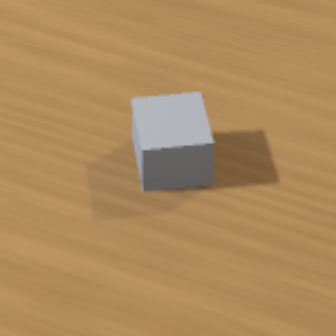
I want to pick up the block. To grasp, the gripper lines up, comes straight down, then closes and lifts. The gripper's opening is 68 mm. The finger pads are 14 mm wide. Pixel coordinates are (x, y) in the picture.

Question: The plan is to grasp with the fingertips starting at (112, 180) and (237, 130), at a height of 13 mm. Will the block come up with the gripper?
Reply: Yes
